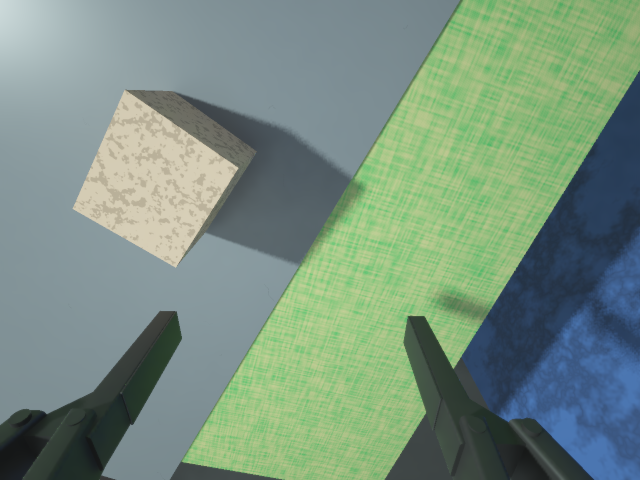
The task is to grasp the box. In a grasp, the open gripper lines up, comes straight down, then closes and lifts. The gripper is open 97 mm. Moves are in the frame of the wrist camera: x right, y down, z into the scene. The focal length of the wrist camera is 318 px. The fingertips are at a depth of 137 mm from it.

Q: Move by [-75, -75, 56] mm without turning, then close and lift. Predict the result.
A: It's held firmly, and lifts cleanly.

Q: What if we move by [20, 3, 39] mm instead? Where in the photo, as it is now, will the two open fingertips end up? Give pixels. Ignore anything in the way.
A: [246, 311] and [421, 315]

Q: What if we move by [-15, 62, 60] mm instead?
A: [199, 400] and [355, 403]

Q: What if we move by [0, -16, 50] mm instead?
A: [217, 275] and [382, 279]

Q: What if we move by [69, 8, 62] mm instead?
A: [334, 311] and [489, 314]

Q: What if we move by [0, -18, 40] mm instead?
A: [211, 273] and [385, 277]

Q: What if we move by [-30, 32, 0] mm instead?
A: [109, 399] and [335, 403]

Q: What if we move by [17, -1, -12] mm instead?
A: [209, 329] and [456, 334]

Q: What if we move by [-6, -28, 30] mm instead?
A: [192, 256] and [377, 260]
